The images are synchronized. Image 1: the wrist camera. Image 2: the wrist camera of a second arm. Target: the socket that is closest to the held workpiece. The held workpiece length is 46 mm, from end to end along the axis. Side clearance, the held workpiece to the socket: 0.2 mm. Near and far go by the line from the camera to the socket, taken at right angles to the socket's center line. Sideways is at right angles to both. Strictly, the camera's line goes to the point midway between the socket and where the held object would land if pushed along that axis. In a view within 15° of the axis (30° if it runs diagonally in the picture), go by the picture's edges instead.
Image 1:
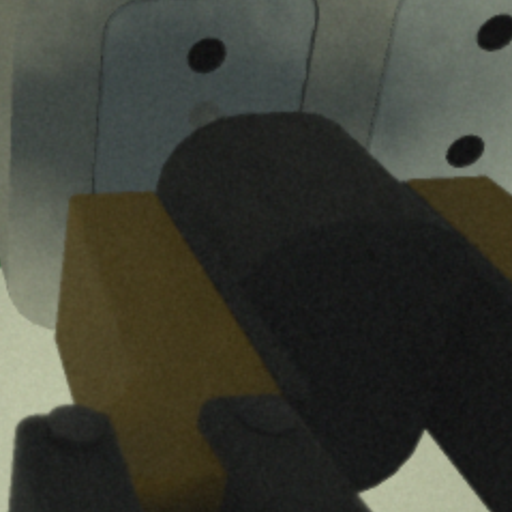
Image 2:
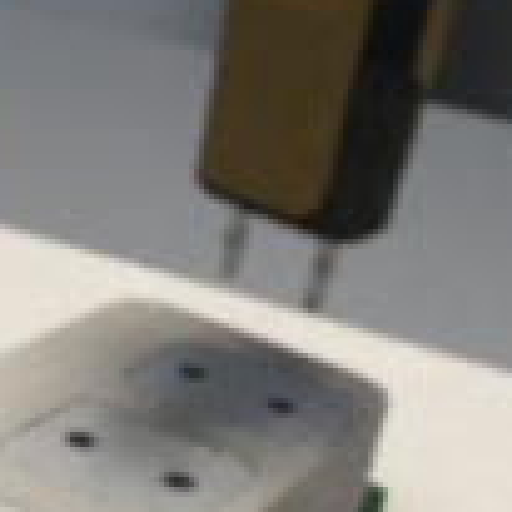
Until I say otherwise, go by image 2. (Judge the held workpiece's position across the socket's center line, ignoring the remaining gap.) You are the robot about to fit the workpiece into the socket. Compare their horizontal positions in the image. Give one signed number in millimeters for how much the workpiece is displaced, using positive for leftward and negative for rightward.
-2.1 mm

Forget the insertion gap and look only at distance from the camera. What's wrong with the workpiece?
Too far from the camera.

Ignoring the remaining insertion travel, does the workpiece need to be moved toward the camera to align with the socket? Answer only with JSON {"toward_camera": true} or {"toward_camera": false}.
{"toward_camera": true}

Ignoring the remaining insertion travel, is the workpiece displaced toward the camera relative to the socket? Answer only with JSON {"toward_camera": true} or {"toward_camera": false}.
{"toward_camera": false}

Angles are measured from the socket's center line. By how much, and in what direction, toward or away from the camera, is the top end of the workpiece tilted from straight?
2° toward the camera

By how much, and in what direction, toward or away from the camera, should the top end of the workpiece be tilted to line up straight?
2° away from the camera

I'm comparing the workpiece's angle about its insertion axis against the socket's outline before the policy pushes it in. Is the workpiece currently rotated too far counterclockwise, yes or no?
No.

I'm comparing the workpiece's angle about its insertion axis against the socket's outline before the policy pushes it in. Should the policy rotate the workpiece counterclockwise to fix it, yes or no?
Yes.

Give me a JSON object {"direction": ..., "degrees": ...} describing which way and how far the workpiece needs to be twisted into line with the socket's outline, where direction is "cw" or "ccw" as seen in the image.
{"direction": "ccw", "degrees": 3}
